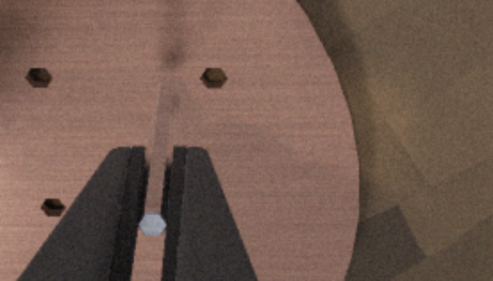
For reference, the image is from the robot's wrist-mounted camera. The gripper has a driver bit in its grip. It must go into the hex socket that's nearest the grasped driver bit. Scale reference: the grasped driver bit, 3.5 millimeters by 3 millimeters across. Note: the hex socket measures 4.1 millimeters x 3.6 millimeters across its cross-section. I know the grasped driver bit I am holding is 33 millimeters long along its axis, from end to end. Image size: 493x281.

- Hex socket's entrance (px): (213, 78)
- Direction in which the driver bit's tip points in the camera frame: [0.00, -0.30, 0.95]
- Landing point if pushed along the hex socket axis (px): (169, 74)
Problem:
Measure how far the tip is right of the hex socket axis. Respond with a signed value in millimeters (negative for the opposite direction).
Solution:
-6.4
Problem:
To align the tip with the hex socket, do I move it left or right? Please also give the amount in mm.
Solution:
Right, 6.4 mm
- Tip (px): (168, 86)
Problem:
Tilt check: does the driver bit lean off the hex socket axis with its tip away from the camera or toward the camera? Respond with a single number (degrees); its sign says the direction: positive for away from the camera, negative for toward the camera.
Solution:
10
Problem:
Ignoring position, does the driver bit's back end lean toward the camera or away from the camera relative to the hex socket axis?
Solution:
Toward
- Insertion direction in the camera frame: [0.00, -0.46, 0.89]
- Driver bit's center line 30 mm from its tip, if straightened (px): (154, 245)
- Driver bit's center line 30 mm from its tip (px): (154, 207)
